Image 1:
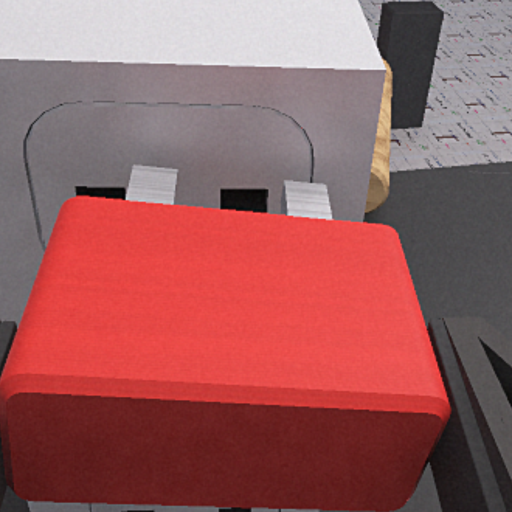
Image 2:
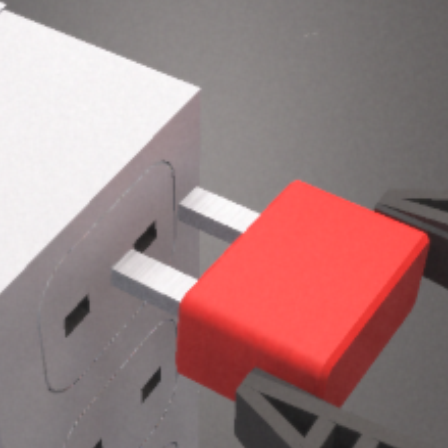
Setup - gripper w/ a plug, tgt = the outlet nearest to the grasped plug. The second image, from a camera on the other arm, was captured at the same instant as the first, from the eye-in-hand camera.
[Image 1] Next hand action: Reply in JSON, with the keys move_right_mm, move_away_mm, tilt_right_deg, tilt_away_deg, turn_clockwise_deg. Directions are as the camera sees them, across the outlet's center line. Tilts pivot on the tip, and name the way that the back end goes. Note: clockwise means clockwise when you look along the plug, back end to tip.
{"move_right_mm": -8.3, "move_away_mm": 6.5, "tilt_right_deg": 0, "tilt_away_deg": 0, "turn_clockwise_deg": -6}

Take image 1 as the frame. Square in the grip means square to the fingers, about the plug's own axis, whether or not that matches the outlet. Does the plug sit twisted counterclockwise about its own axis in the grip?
No
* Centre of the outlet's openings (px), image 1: (173, 201)
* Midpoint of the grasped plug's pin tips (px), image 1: (230, 184)
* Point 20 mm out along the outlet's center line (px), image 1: (162, 290)
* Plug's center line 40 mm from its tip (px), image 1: (226, 411)
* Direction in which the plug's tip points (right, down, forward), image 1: [-0.07, -0.57, 0.82]
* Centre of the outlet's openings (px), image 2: (112, 277)
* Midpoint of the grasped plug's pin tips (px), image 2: (153, 233)
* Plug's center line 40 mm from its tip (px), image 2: (347, 323)
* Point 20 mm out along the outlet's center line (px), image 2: (204, 321)
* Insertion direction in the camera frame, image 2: [-0.83, -0.38, 0.41]
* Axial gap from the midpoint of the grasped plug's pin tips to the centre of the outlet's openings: 3 mm
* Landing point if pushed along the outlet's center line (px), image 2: (137, 225)
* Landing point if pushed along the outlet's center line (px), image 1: (230, 171)
